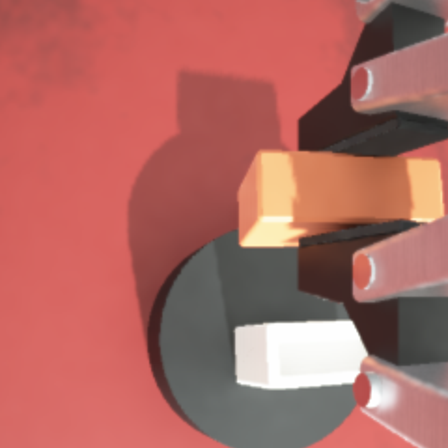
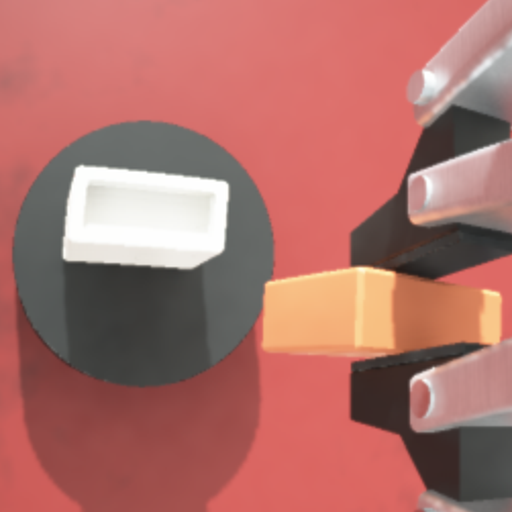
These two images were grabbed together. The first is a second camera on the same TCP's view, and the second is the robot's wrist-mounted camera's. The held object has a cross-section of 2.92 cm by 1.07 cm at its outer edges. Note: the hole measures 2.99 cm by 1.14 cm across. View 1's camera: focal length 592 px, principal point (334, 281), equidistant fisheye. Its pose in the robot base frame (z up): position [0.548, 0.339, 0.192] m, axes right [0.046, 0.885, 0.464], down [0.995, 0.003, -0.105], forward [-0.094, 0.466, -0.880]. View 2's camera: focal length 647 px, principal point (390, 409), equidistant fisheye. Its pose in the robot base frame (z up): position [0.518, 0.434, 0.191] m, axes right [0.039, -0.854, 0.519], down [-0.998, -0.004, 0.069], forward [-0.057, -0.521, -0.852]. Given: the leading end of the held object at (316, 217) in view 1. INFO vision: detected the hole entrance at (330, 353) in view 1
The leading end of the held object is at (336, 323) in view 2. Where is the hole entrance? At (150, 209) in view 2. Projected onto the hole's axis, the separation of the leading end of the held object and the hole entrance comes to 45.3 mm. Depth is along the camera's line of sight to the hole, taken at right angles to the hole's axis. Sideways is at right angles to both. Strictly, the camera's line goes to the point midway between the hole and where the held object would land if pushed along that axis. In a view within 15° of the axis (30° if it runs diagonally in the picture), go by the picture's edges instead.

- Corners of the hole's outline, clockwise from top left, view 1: (277, 333), (376, 329), (378, 370), (279, 377)
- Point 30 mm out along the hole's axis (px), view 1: (391, 353)
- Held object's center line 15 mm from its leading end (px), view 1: (339, 199)
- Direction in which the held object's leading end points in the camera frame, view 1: [-0.28, 0.10, 0.96]
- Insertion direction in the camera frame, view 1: [-0.46, 0.10, 0.88]
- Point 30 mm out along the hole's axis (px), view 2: (181, 172)
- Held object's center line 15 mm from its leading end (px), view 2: (399, 320)
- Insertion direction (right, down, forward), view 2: [-0.52, -0.07, 0.85]
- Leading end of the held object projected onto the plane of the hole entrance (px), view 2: (248, 333)
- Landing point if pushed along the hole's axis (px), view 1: (239, 253)
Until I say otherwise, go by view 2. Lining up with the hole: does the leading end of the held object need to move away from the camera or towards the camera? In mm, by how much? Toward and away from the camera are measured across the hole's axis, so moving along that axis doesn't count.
7.8 mm towards
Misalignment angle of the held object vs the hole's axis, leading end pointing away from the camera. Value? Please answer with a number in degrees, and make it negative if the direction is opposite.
-10
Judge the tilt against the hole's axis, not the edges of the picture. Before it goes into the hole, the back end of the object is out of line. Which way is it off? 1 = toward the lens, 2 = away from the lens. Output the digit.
2
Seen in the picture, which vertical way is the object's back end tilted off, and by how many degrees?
Down, 6°
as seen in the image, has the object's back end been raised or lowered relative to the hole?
it's been lowered.
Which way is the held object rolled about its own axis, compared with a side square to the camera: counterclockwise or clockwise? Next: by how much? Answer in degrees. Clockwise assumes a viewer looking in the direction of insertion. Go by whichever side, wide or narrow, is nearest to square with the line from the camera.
7° clockwise
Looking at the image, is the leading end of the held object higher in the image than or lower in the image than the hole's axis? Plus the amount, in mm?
35.3 mm lower
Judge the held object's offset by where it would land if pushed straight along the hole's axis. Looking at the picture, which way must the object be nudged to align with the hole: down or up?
Up
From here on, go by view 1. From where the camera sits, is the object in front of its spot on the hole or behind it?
in front
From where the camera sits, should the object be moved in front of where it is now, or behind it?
behind
